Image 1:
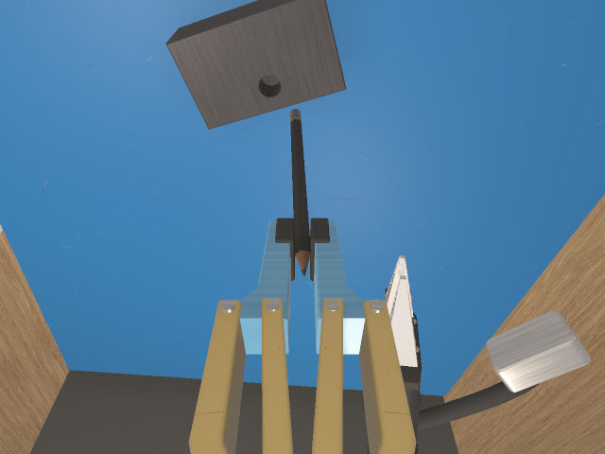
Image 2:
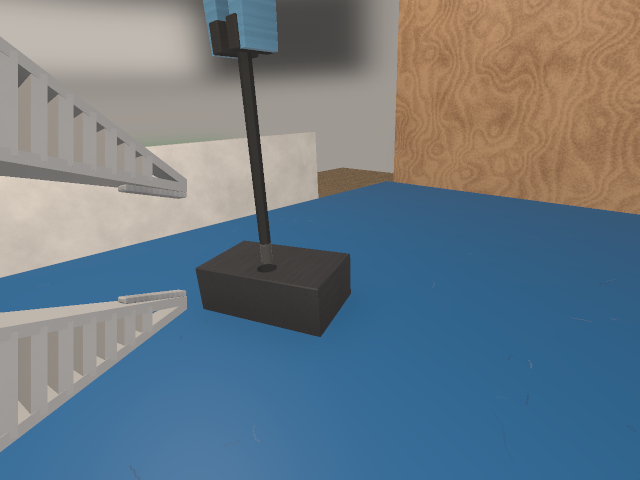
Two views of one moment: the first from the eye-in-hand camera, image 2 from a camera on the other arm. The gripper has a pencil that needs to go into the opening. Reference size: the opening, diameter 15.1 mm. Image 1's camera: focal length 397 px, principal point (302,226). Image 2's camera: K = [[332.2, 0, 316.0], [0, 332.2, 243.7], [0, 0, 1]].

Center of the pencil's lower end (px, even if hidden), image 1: (295,113)
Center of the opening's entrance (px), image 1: (269,86)
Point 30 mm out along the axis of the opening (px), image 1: (266,105)
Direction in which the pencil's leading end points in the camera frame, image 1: [-0.04, -0.67, 0.74]
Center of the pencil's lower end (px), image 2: (267,262)
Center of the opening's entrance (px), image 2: (267,267)
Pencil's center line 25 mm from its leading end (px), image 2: (263,227)
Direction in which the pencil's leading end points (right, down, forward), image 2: [0.04, 0.91, 0.40]
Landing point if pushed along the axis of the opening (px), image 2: (269,280)
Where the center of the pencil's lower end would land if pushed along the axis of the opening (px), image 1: (295,104)

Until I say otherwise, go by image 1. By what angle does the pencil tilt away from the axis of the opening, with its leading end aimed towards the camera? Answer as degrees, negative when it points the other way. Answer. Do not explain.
+1

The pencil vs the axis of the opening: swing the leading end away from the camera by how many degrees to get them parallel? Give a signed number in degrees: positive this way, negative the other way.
+1

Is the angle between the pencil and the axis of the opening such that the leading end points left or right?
Left

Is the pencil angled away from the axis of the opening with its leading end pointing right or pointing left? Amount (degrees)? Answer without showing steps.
2 degrees left

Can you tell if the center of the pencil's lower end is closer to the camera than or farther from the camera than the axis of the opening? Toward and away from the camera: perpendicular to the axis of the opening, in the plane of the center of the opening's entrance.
Farther

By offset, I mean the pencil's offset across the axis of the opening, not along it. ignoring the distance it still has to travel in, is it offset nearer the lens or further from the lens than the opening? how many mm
further from the lens, 10.7 mm
